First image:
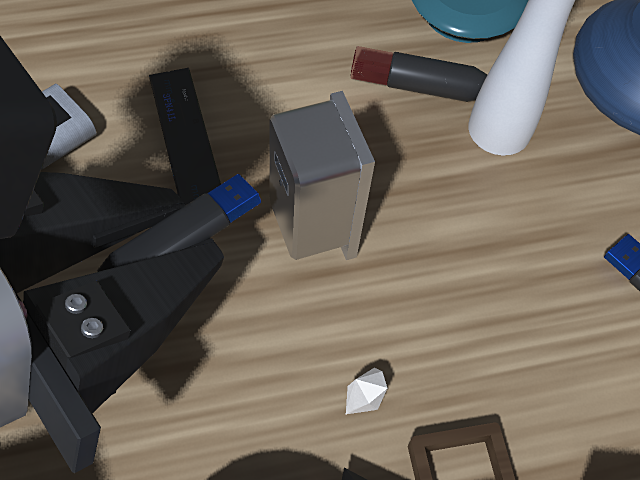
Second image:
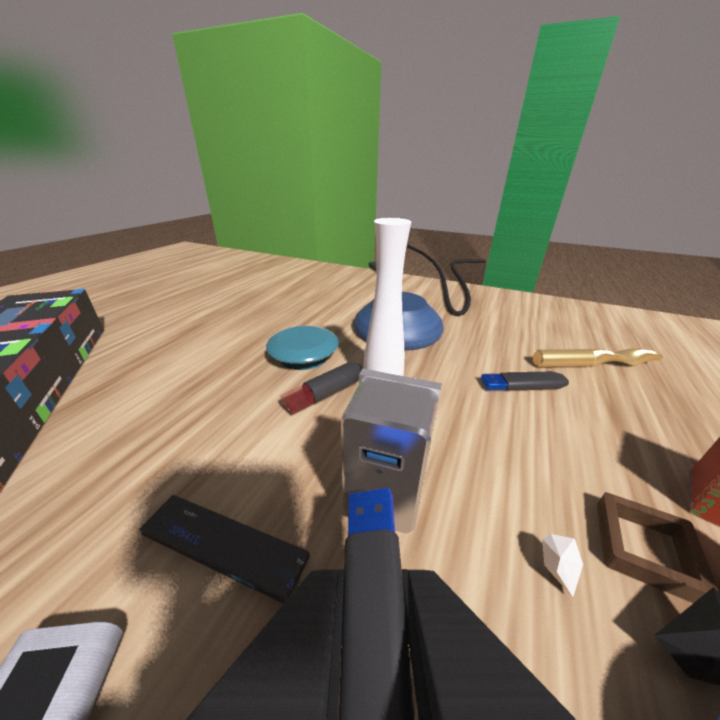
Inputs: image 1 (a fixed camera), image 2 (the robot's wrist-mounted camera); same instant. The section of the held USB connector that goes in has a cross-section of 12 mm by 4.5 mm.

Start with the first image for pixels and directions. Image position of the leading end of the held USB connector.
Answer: [250, 187]
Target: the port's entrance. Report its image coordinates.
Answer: [281, 173]
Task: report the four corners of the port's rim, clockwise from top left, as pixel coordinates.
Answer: [275, 152], [287, 185], [287, 194], [275, 161]
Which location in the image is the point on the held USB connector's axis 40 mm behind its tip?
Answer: [140, 258]
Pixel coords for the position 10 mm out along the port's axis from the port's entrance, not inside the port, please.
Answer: [250, 181]
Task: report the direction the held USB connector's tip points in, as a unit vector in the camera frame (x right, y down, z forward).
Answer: [0.80, -0.54, 0.26]
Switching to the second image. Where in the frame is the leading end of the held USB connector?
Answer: [370, 494]
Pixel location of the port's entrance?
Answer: [381, 458]
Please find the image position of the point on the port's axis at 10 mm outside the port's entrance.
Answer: [372, 485]
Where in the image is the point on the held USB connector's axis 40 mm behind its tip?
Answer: [376, 689]
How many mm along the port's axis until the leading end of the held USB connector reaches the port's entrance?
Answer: 10 mm
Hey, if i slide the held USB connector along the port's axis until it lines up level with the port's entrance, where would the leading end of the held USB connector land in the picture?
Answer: [379, 467]
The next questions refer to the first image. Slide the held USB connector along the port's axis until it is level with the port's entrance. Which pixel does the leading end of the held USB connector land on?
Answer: [280, 179]
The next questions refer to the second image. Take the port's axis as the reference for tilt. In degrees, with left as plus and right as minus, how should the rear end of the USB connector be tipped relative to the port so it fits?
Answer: +18°
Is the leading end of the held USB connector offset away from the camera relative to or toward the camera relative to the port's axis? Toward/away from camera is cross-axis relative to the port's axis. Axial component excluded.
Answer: Away
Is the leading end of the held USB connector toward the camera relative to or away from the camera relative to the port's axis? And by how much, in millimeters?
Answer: Away, 4 mm
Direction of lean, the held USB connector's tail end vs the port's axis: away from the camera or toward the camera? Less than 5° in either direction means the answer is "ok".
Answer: ok
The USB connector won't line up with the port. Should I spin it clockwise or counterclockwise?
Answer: Spin it 16° clockwise.
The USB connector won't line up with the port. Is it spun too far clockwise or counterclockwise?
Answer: It's spun 16° too far counterclockwise.
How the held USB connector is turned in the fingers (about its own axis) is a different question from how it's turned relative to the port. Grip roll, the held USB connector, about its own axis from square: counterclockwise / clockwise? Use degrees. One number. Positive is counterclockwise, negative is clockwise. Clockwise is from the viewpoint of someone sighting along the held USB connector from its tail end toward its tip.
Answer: 16
